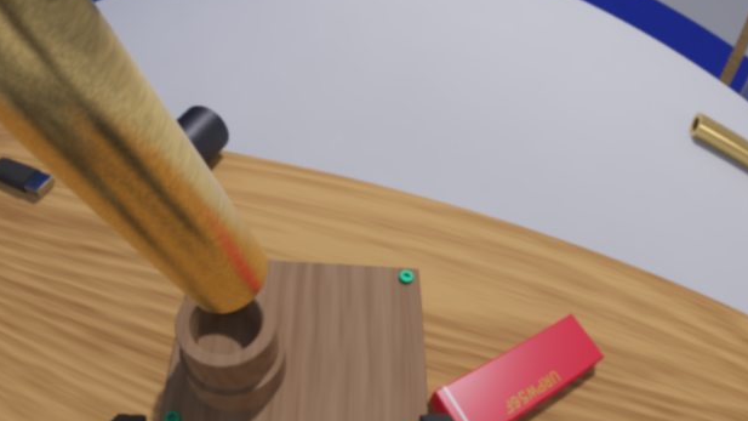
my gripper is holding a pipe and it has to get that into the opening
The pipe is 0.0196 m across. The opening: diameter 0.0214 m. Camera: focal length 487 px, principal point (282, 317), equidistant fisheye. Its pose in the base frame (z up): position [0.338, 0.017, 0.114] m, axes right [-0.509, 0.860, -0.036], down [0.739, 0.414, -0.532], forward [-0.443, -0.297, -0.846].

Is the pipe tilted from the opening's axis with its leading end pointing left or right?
Right

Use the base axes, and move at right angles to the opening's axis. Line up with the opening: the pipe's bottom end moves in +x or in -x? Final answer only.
-x

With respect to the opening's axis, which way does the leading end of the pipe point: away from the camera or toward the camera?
Away

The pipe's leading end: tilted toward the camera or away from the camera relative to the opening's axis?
Away

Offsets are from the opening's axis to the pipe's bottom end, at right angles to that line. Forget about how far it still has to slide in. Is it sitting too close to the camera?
Yes

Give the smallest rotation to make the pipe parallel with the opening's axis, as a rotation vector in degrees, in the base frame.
[-8, -16, 0]

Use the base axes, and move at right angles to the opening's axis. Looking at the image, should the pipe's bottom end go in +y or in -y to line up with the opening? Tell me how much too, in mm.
-y, 7.9 mm

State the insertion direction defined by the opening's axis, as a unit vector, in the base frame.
[0.00, 0.00, -1.00]

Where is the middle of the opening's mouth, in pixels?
(224, 320)

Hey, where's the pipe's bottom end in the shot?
(226, 273)

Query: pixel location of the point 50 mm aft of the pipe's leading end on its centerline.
(99, 126)

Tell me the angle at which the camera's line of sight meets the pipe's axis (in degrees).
36 degrees

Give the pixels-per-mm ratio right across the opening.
3.5

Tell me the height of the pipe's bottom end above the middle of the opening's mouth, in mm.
31.1 mm

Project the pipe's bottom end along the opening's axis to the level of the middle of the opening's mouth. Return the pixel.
(241, 340)
